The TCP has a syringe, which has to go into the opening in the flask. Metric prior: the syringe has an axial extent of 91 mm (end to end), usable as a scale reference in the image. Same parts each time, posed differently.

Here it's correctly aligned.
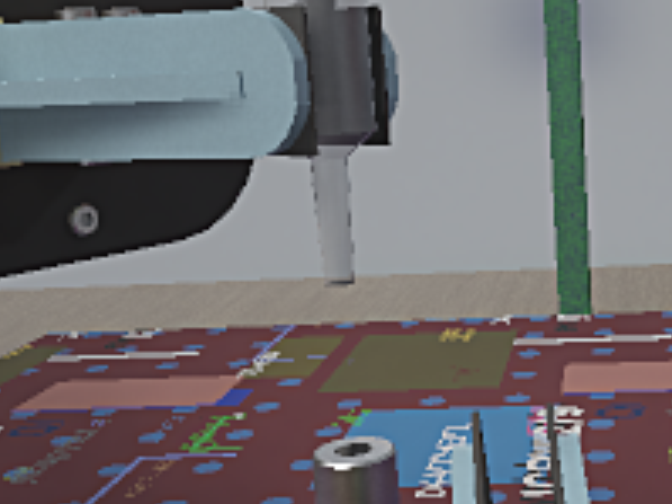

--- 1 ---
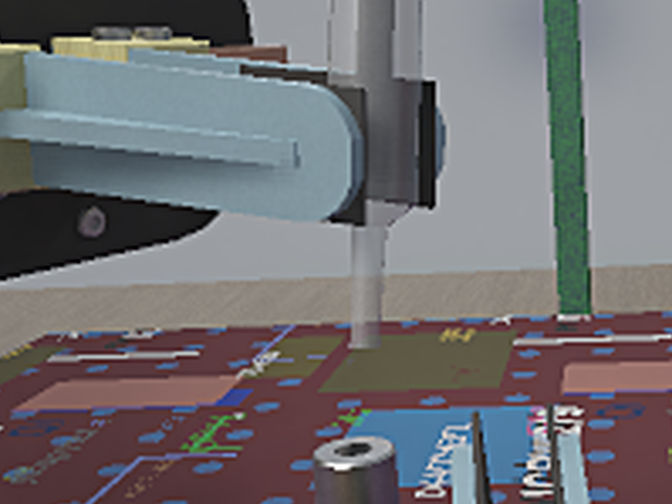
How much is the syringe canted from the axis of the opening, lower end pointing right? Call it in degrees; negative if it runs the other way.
-7
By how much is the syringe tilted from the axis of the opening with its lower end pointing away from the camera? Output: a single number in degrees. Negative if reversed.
-12
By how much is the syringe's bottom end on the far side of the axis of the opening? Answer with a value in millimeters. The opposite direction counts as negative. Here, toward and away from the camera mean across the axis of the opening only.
+2
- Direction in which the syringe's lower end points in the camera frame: [-0.03, 1.00, -0.05]
